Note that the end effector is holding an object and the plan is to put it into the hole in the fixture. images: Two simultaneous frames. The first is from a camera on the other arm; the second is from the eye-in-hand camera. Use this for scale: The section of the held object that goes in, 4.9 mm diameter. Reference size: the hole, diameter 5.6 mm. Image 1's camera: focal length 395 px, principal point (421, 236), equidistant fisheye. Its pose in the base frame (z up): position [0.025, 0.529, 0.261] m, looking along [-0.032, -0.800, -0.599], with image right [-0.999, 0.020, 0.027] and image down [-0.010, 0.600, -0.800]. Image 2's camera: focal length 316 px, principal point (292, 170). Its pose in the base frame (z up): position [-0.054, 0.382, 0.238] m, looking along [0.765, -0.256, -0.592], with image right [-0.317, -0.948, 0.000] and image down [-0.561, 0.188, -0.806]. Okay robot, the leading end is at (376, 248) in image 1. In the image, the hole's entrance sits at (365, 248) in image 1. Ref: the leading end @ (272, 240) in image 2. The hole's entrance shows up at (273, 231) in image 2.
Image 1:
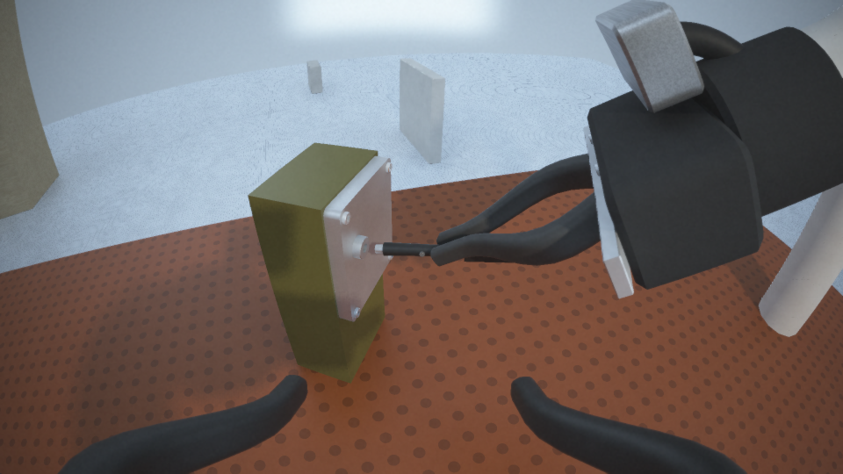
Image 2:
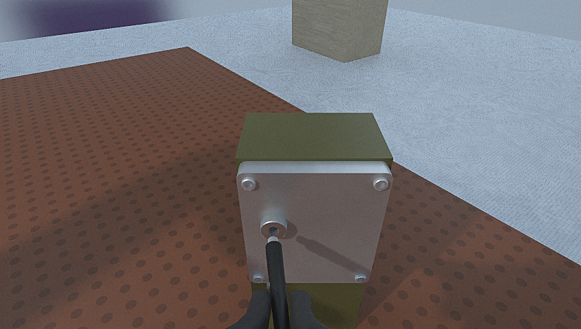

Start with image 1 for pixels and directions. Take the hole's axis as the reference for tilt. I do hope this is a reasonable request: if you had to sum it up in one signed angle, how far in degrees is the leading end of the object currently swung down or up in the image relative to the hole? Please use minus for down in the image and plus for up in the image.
-11°
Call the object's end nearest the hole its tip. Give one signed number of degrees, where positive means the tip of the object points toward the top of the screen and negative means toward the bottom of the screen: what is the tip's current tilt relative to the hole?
-11
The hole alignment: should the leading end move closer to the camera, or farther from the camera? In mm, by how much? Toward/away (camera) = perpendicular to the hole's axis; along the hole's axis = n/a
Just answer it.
0.8 mm farther
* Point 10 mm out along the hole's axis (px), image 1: (381, 251)
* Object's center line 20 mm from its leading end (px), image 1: (411, 249)
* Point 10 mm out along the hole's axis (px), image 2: (272, 247)
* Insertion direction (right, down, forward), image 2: [0.00, -0.59, 0.81]
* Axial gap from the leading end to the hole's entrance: 6.8 mm
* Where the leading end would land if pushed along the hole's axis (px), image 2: (273, 229)
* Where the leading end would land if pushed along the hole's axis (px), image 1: (364, 246)
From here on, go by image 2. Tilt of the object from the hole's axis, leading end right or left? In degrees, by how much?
6 degrees left
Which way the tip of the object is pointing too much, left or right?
It points too much to the left.
